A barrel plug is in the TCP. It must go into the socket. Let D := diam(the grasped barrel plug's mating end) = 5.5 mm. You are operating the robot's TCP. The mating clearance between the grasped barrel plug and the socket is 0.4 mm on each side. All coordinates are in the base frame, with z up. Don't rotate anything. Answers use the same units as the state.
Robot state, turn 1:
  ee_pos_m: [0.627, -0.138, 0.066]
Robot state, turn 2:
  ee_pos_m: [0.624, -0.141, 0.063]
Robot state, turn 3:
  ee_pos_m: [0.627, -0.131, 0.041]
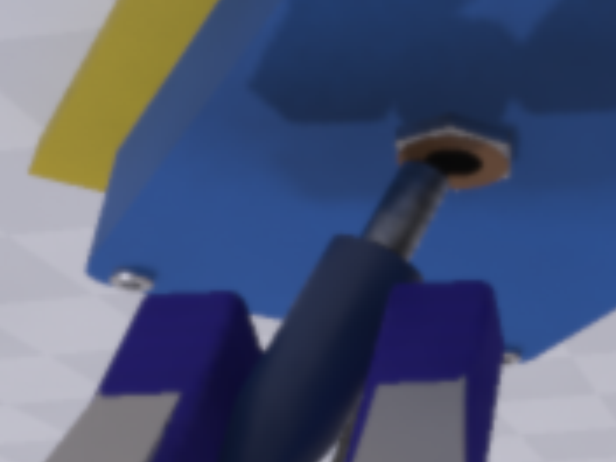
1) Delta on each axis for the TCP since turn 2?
[0.003, 0.010, -0.022]
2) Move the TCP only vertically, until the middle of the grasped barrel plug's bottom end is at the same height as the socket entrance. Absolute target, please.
[0.627, -0.131, 0.040]
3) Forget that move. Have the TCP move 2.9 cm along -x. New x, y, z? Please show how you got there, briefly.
Now at [0.627, -0.131, 0.041]
Move by [-0.029, 0.000, 0.000]
x: 0.627 - 0.029 = 0.598
y: -0.131 + 0.000 = -0.131
z: 0.041 + 0.000 = 0.041
Answer: [0.598, -0.131, 0.041]
